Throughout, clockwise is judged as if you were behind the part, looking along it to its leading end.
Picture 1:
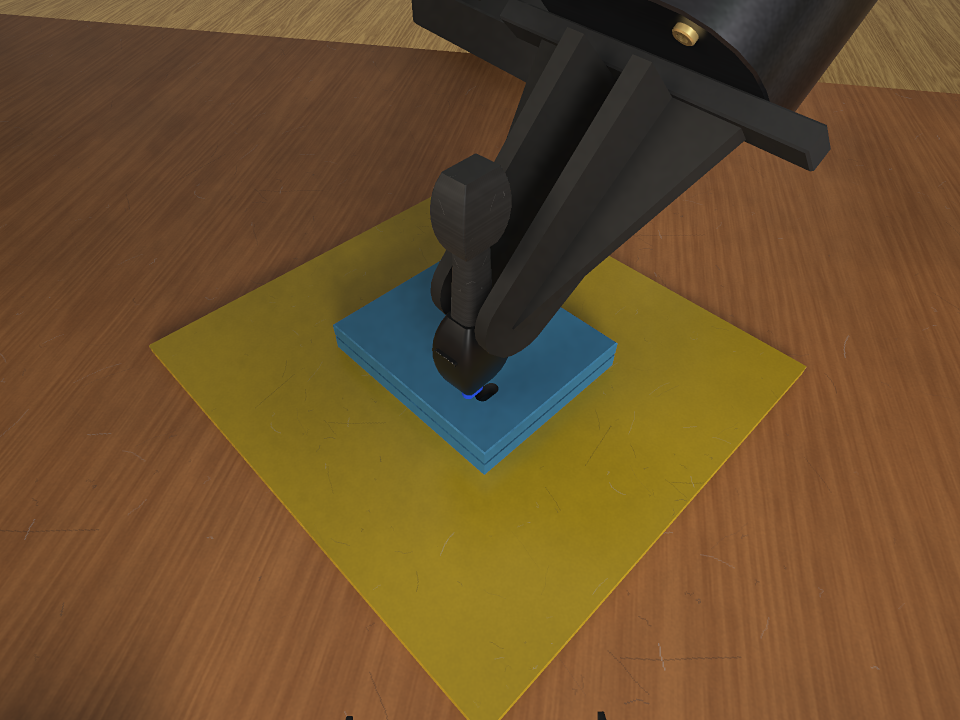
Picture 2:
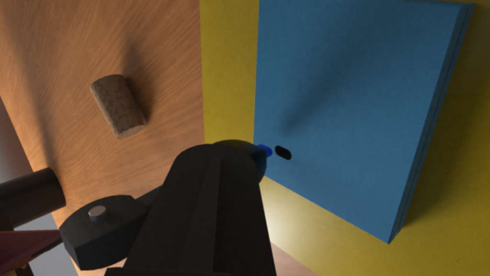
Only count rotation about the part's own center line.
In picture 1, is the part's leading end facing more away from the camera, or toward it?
Away
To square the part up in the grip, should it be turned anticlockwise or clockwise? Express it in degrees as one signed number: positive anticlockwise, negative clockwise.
-7.5
